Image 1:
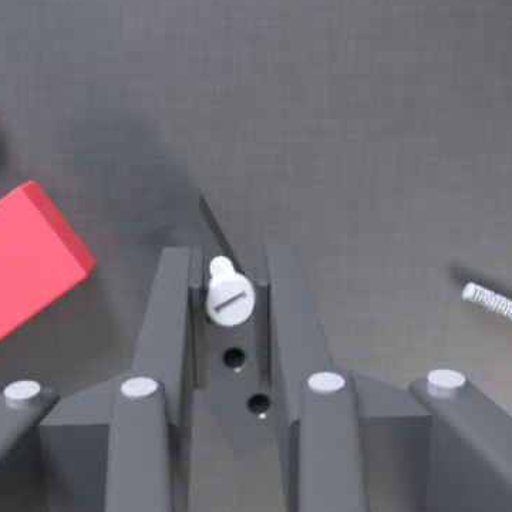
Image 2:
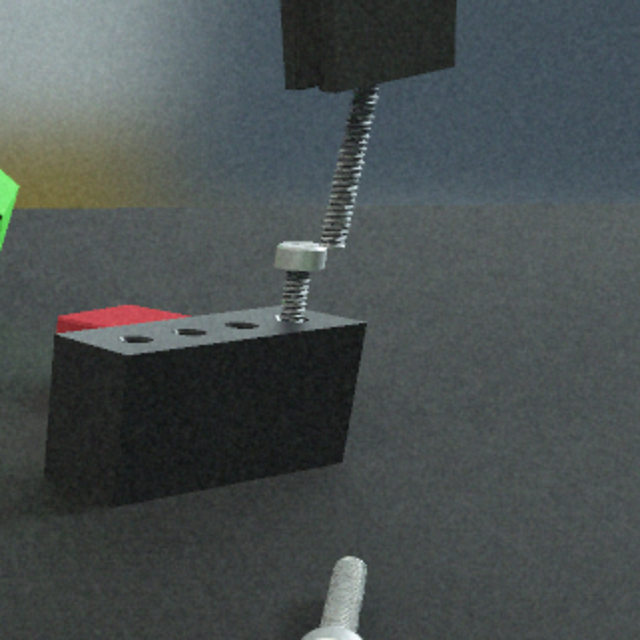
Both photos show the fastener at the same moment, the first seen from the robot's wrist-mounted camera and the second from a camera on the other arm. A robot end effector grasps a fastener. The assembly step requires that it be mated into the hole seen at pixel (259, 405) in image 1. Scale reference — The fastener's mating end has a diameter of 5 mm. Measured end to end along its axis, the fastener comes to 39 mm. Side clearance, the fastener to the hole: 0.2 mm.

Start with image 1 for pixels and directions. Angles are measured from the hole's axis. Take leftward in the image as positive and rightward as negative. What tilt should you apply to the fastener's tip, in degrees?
-3°
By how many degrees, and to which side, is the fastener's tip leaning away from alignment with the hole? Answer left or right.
3 degrees, left
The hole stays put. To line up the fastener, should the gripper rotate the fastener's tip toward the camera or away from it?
Rotate the tip 2° toward the camera.
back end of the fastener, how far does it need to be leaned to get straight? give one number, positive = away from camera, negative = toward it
+2°
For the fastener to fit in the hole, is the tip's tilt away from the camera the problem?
Yes
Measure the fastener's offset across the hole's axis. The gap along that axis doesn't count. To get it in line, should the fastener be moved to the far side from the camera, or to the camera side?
To the far side from the camera, 39.2 mm.
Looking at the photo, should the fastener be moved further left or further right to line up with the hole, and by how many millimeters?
Further right, 6.8 mm
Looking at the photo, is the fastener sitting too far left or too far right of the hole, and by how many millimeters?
Too far left, 6.8 mm
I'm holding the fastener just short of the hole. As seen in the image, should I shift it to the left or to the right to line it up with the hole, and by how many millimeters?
To the right, 6.8 mm
